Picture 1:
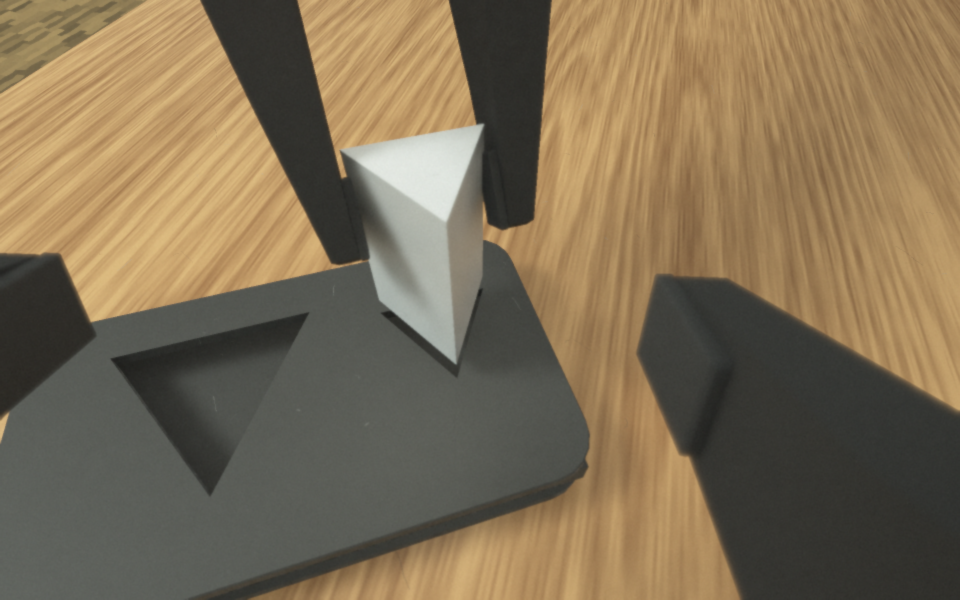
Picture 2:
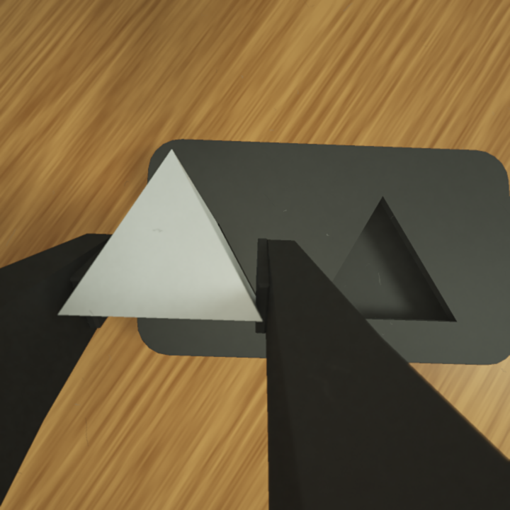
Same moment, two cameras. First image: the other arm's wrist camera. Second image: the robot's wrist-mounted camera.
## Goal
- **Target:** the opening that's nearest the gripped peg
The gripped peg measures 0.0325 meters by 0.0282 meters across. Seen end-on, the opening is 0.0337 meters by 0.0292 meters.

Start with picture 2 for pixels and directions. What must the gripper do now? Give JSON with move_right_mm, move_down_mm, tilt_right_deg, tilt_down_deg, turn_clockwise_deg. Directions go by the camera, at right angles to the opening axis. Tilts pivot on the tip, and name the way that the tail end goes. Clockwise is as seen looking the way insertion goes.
{"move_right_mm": 0.2, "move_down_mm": 0.0, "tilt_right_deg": 0, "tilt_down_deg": 0, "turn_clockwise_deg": 0}
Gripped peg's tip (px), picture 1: (439, 311)
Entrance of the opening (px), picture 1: (440, 324)
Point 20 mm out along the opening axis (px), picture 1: (435, 283)
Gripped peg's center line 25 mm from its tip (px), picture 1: (433, 254)
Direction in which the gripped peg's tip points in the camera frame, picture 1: [0.00, 0.60, 0.80]
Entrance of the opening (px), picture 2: (216, 271)
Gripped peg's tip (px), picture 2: (213, 270)
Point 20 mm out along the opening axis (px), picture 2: (207, 269)
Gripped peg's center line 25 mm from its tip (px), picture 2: (199, 267)
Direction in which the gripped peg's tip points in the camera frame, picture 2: [-0.01, 0.10, 1.00]
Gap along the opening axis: 7 mm
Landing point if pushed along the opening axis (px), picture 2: (215, 271)
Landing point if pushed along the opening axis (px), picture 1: (440, 324)
